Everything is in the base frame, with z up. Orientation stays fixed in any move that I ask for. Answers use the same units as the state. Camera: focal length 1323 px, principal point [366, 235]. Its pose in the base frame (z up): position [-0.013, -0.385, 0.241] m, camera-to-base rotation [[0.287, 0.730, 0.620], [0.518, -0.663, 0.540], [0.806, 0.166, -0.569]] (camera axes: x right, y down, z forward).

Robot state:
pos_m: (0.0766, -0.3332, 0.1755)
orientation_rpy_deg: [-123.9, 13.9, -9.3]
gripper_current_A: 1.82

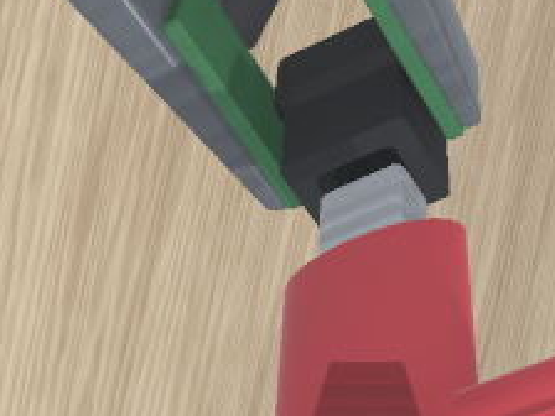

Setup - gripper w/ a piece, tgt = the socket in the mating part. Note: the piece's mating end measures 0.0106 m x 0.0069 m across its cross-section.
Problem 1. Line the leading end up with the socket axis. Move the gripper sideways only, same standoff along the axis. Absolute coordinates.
(0.0816, -0.3345, 0.1734)

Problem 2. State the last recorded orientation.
[-123.9, 13.9, -9.3]

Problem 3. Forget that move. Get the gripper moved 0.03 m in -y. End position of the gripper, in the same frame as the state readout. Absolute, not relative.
(0.0766, -0.3632, 0.1755)
